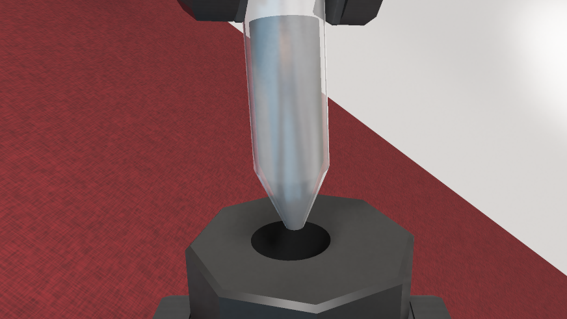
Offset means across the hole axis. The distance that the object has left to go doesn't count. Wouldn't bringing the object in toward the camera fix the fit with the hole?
No
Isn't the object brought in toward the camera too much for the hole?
Yes
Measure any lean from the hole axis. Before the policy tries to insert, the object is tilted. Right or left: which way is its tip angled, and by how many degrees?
Right, 2 degrees
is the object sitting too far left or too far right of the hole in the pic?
too far right
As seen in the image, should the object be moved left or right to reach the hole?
Left
